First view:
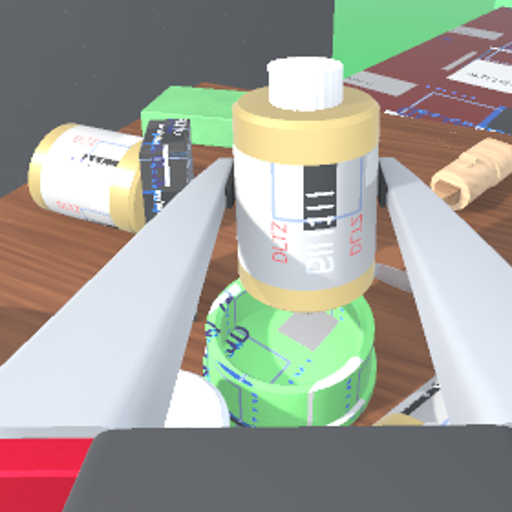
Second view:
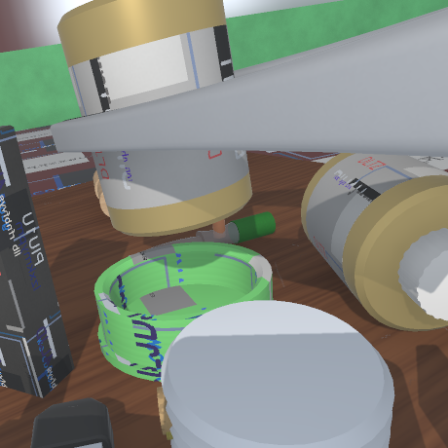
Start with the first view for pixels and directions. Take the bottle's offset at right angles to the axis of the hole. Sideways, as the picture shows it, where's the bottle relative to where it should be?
Too far right
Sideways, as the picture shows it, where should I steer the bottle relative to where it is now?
Further left
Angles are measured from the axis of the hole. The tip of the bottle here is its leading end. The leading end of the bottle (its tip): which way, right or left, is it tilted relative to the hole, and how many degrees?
Right, 2°
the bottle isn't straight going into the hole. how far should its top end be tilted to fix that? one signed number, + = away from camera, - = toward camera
-6°
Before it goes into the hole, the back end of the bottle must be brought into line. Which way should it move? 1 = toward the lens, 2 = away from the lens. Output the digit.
1
